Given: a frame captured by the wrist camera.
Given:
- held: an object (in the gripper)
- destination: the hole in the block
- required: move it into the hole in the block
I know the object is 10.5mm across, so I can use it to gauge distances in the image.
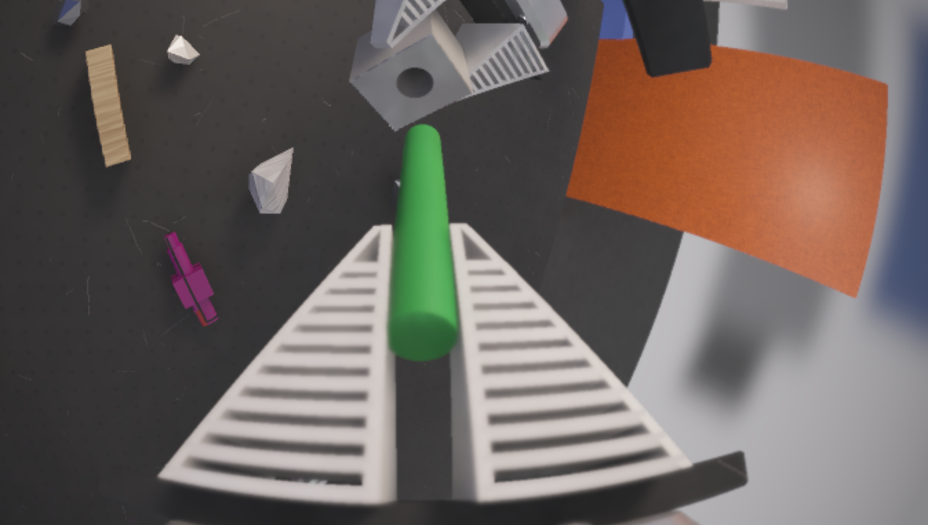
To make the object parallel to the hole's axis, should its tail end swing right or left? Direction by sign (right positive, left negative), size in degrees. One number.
1.3
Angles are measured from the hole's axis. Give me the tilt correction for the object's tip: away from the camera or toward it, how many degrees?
Toward the camera, 19.4°
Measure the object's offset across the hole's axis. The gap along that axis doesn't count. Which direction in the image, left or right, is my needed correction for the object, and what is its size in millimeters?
Left, 2 mm
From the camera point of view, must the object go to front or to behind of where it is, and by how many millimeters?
To front, 1 mm
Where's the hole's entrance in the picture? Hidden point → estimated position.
[414, 83]
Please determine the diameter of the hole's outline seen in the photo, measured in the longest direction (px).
37 px
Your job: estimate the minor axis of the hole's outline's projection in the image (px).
30 px
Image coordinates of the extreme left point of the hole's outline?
[396, 84]
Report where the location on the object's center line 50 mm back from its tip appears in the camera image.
[421, 234]
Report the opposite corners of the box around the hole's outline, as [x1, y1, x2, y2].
[396, 67, 433, 97]
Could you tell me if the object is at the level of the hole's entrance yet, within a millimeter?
No
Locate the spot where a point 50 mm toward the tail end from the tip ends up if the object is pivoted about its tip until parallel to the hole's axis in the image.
[428, 289]
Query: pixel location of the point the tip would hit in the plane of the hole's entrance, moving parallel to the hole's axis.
[419, 86]
